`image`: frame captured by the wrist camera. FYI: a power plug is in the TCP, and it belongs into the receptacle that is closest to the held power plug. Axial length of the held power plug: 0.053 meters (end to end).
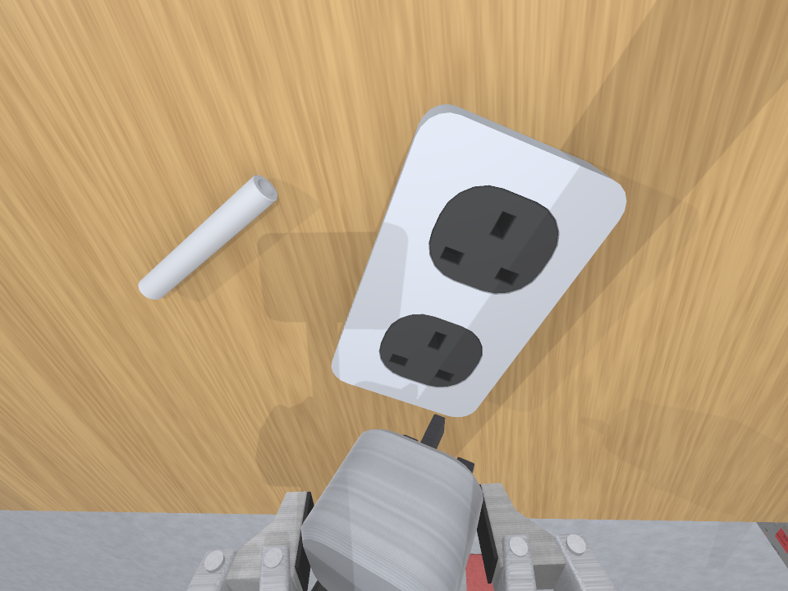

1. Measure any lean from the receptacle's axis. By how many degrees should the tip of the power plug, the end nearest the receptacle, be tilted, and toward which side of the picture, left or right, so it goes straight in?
21.3° to the left

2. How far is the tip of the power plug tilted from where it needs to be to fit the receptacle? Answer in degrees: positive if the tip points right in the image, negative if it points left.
+21.3°

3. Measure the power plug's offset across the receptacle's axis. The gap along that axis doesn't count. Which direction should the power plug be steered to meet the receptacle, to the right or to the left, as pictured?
It should be steered to the left.

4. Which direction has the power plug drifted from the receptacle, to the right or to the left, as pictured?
It has drifted to the right.

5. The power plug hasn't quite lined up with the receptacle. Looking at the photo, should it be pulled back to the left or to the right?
It should be pulled back to the left.

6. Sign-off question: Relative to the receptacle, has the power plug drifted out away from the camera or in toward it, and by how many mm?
Out away from the camera, 8 mm

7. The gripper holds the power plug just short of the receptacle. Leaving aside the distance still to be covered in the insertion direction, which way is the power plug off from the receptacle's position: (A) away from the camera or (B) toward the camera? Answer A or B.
A

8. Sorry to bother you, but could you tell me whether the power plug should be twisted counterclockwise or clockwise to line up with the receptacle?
Clockwise

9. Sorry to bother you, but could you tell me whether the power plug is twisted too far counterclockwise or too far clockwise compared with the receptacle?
Counterclockwise
